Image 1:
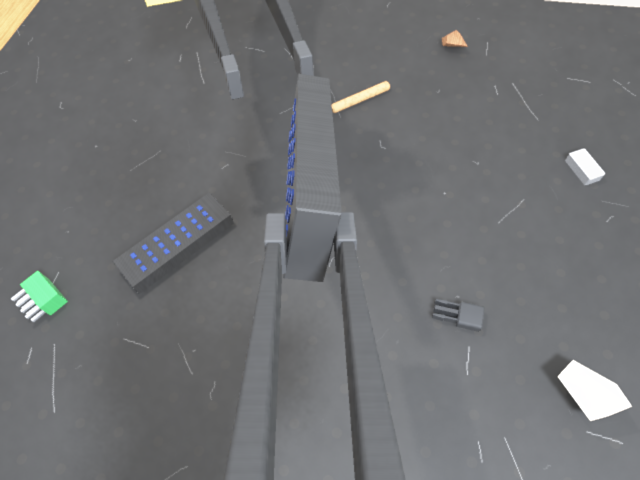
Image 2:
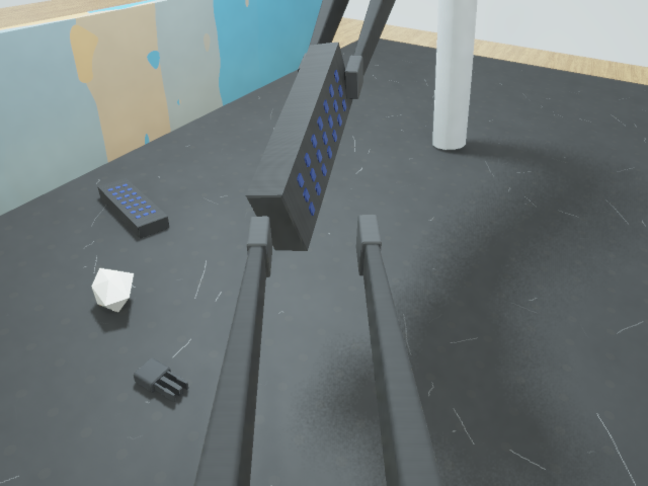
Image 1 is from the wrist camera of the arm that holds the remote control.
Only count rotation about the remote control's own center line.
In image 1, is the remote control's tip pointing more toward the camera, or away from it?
away
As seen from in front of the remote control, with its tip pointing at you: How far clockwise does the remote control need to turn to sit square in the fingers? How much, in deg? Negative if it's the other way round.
10
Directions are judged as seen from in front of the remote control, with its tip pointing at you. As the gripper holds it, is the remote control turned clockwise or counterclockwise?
counterclockwise
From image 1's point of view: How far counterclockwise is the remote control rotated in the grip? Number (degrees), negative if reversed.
-10
